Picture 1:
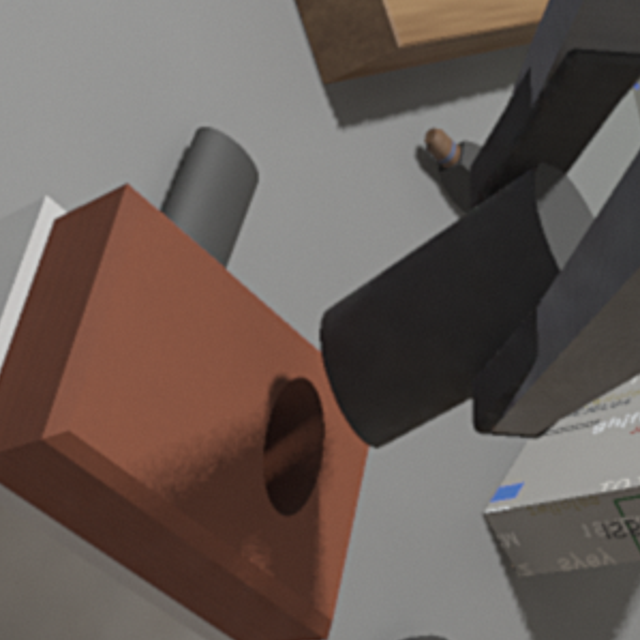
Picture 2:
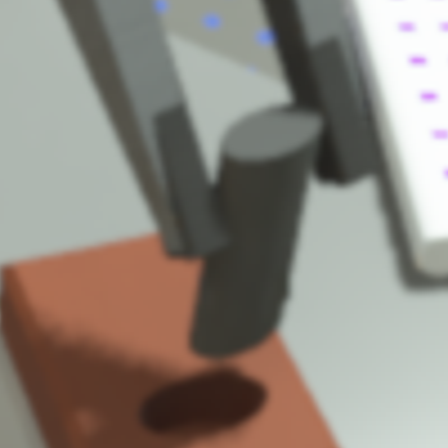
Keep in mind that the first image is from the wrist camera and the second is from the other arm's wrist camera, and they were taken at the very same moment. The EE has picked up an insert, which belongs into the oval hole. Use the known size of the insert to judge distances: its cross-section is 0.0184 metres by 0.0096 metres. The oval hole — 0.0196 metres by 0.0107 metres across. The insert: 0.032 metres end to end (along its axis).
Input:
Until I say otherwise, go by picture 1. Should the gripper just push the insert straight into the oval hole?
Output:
Not yet. Tilt the insert's rear end 12° down in the image and 5° farther from the camera, pivoting on its tip. Twist it 29° clockwise, as seen from its rear end. Move the insert 6.2 mm down in the image. Then push it straight in.

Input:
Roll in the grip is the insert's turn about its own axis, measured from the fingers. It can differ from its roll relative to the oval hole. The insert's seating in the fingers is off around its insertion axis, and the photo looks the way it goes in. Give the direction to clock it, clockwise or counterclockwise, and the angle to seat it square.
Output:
clockwise, 14°

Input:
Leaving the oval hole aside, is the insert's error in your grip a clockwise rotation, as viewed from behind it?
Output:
No
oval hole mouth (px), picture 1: (294, 445)
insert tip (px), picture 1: (355, 376)
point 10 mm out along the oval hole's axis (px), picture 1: (360, 429)
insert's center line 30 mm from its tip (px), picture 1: (558, 252)
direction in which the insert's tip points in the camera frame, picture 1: [-0.50, 0.36, 0.79]
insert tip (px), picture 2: (236, 328)
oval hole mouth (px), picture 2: (203, 404)
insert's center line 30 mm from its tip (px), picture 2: (269, 145)
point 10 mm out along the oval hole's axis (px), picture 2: (212, 361)
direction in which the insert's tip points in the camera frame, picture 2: [-0.09, 0.93, 0.35]
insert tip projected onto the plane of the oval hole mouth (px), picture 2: (226, 376)
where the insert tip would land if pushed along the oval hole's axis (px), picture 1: (283, 396)

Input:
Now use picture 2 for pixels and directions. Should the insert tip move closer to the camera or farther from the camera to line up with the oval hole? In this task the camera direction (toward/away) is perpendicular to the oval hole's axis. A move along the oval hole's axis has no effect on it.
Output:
closer

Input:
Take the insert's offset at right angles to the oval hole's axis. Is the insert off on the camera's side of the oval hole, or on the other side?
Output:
the other side
